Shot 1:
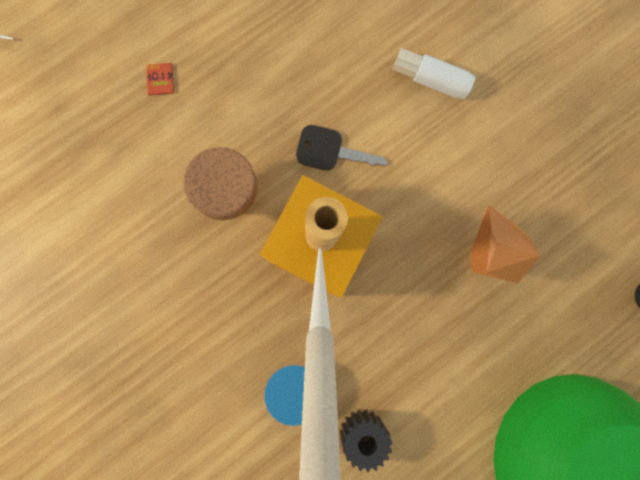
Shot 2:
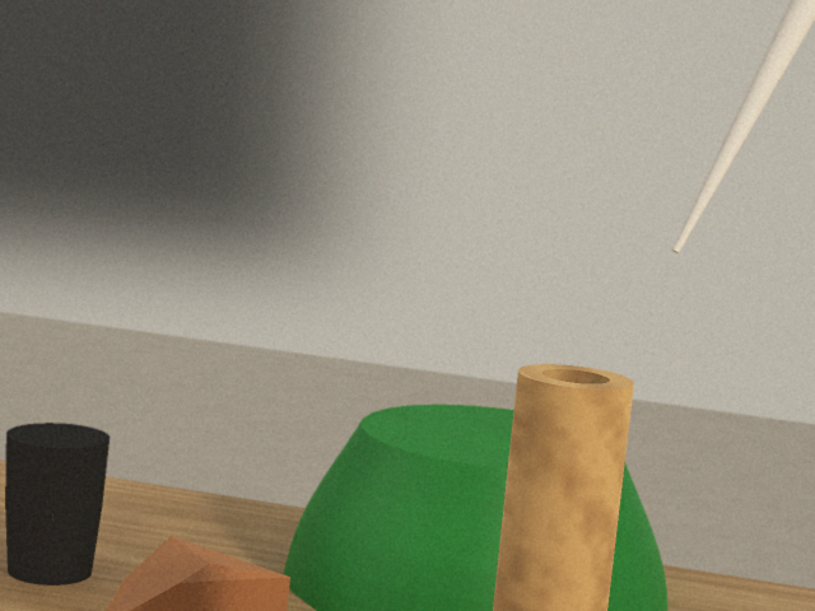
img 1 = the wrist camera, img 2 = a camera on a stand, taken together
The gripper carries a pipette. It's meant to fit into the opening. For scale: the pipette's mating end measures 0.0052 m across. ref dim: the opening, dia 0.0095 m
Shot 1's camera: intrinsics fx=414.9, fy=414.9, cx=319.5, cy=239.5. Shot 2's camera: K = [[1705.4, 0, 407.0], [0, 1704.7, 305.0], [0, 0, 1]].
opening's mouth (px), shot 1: (326, 217)
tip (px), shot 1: (320, 249)
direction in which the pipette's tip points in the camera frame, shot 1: [0.00, -0.38, 0.92]
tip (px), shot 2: (675, 251)
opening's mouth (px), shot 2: (575, 376)
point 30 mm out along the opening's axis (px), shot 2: (599, 161)
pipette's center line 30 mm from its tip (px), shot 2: (769, 72)
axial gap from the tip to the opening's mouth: 18 mm
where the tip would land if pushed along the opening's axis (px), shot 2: (660, 375)
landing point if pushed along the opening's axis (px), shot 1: (318, 254)
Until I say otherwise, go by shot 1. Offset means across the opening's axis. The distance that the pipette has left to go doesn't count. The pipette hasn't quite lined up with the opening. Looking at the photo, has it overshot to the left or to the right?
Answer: It has overshot to the left.
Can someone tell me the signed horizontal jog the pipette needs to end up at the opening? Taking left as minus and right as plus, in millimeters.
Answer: +3 mm
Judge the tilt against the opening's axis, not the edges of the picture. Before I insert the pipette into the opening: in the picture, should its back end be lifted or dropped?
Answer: Lifted
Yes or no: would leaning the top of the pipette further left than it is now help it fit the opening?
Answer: no
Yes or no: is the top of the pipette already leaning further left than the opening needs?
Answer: yes
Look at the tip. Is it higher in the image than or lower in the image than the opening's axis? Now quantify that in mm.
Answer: lower, 14 mm
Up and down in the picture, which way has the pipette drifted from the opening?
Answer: Down
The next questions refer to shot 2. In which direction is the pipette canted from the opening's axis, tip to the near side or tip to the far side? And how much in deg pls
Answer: near side, 21 degrees
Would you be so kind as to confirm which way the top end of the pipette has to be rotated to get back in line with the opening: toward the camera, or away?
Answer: Toward
